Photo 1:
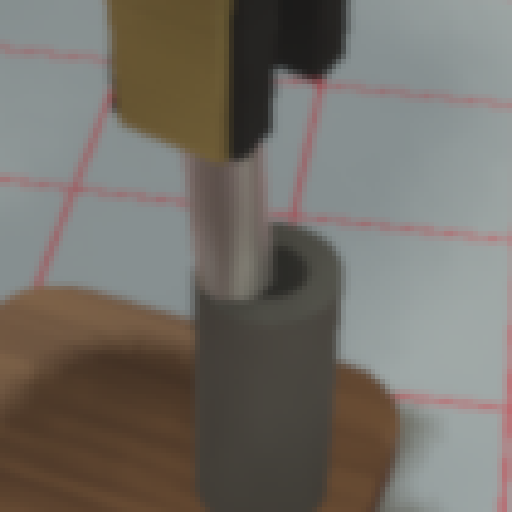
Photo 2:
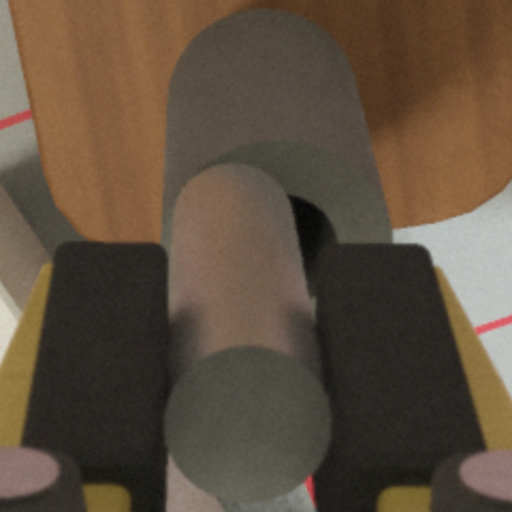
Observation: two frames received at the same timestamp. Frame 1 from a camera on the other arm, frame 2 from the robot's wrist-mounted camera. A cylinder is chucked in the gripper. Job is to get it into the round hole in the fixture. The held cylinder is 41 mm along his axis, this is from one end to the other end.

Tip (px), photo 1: (235, 275)
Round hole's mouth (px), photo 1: (269, 270)
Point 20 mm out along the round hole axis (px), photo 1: (274, 124)
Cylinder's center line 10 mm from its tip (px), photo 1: (228, 201)
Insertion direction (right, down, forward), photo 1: [-0.02, 0.81, 0.59]
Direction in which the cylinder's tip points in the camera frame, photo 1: [0.07, 0.84, 0.54]
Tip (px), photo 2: (232, 222)
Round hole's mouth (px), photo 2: (277, 252)
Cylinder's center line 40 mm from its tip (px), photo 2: (247, 421)
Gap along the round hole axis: 0.6 mm
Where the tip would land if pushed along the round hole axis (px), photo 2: (232, 219)
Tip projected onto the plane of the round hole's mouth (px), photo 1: (235, 279)
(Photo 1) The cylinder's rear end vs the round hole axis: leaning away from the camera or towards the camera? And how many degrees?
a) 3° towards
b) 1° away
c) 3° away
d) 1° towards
c
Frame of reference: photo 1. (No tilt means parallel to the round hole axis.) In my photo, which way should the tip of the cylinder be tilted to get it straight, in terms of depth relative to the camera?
Away from the camera
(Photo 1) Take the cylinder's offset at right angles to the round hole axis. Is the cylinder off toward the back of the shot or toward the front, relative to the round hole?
Toward the front
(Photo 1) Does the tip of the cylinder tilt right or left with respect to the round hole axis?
Right
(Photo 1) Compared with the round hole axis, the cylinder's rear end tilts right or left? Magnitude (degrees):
Left, 5°
